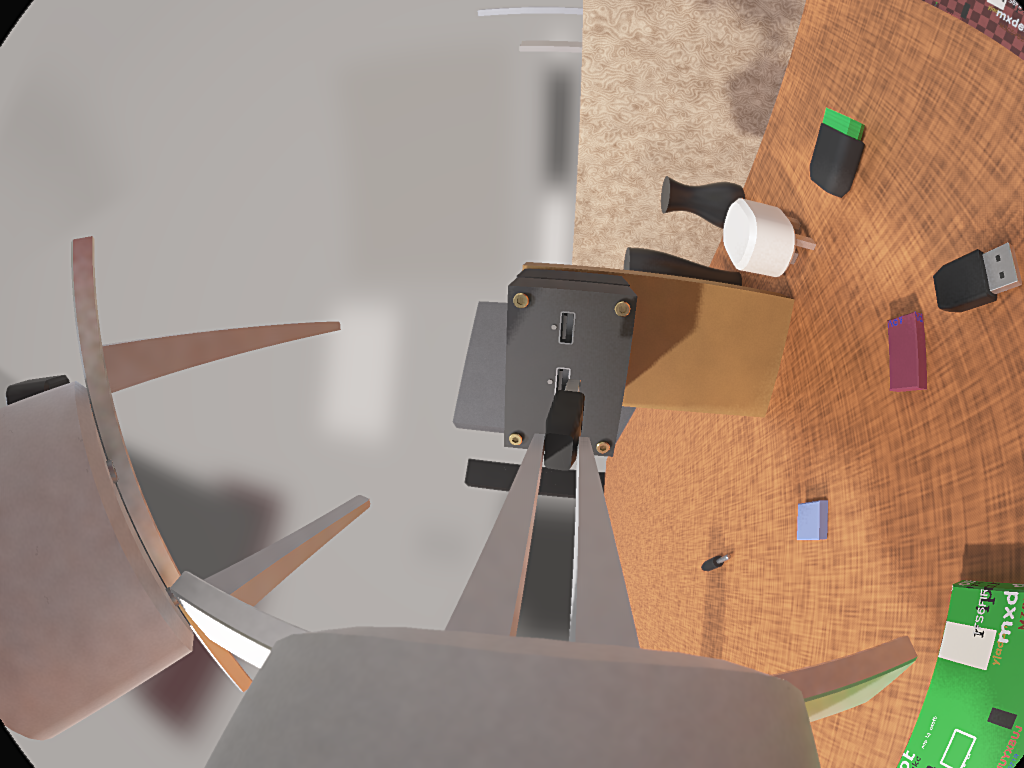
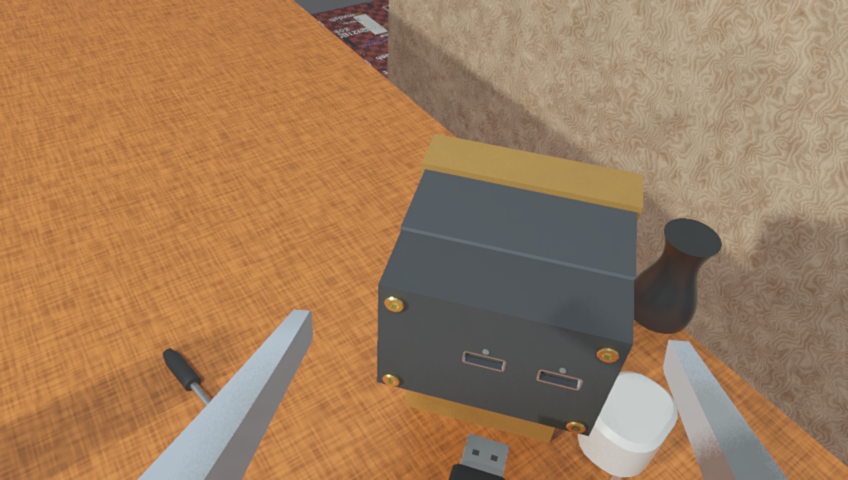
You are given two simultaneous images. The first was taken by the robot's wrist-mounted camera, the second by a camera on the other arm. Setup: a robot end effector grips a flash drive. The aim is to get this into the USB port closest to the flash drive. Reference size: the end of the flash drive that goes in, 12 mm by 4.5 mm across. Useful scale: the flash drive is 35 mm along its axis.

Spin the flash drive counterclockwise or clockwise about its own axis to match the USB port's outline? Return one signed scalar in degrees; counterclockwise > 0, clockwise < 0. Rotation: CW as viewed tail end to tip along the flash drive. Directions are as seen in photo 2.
-1
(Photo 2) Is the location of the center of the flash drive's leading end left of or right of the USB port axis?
right
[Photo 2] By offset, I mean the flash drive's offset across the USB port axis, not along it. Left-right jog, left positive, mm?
6 mm
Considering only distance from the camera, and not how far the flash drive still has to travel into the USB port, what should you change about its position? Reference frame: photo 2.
Move it closer to the camera
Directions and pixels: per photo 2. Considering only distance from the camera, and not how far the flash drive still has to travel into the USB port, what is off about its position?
It is too far from the camera
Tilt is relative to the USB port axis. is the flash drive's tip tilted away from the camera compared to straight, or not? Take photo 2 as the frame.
yes
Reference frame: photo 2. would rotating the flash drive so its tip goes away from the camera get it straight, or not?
no
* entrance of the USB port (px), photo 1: (562, 382)
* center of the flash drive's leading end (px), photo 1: (573, 394)
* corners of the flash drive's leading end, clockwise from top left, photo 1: (568, 378), (580, 379), (578, 409), (565, 408)
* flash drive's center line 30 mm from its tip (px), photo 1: (561, 441)
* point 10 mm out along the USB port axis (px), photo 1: (561, 392)
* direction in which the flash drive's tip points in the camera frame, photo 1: [0.23, -0.43, 0.87]
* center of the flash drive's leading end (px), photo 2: (488, 443)
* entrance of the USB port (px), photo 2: (483, 361)
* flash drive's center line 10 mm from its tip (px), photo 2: (480, 473)
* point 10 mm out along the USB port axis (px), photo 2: (477, 387)
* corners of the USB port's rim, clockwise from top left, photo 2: (465, 352), (504, 361), (502, 370), (463, 361)
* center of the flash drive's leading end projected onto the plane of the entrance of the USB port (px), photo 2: (501, 374)
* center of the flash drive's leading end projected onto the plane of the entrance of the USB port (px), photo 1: (573, 369)
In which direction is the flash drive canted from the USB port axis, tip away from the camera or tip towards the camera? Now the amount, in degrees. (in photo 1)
towards, 3 deg
